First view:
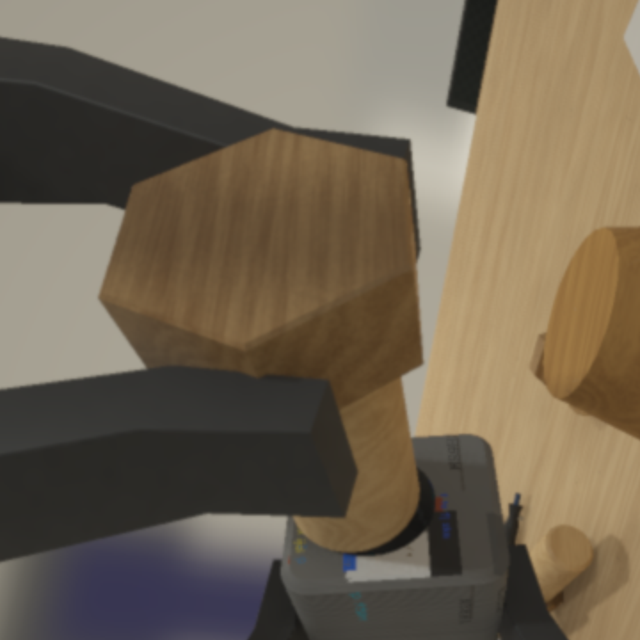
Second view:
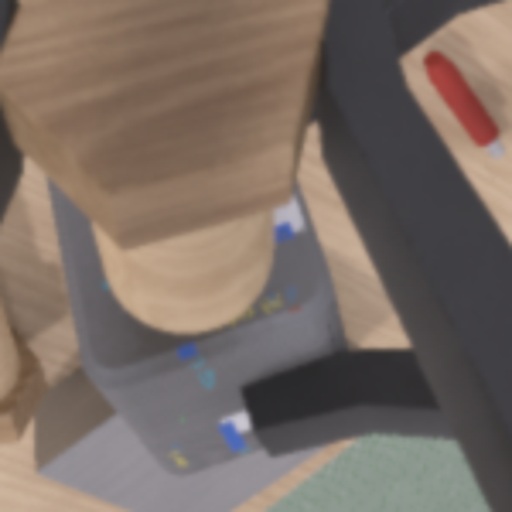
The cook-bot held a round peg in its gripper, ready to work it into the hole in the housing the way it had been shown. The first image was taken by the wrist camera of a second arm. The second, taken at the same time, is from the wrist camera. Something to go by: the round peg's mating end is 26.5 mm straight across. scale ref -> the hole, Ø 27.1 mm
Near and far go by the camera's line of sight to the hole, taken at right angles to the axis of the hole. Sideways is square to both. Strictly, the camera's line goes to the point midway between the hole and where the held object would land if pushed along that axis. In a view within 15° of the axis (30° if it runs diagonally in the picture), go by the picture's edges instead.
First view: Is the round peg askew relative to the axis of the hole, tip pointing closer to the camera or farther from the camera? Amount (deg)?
Farther, 7 deg
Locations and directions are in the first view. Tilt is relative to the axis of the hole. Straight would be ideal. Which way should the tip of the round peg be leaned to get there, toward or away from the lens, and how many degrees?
Toward the lens, 7°
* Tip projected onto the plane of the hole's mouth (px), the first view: (357, 503)
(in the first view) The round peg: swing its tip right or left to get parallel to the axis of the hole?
Left
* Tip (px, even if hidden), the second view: (188, 250)
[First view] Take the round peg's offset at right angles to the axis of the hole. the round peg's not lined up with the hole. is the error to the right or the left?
to the left
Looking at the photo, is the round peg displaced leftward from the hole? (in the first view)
Yes
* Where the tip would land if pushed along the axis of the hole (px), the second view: (190, 254)
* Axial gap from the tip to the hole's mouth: 1.9 mm
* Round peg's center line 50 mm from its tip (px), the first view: (292, 312)
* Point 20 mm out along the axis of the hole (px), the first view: (359, 436)
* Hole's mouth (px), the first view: (371, 502)
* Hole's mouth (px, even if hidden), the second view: (185, 238)
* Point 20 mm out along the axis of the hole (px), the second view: (160, 183)
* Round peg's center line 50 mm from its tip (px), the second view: (169, 91)
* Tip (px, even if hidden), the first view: (356, 498)
